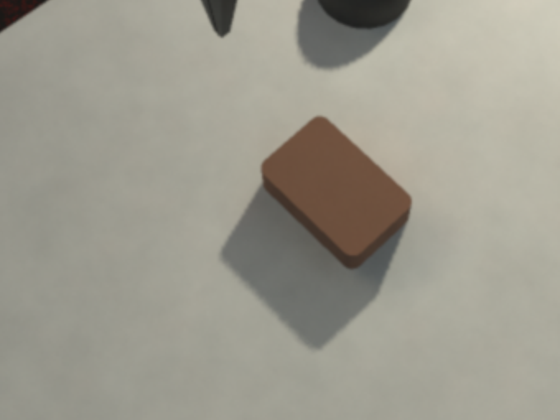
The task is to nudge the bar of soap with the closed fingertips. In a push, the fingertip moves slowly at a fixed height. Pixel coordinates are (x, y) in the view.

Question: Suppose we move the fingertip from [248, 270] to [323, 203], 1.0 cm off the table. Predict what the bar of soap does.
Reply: It slides along with almost no turn.
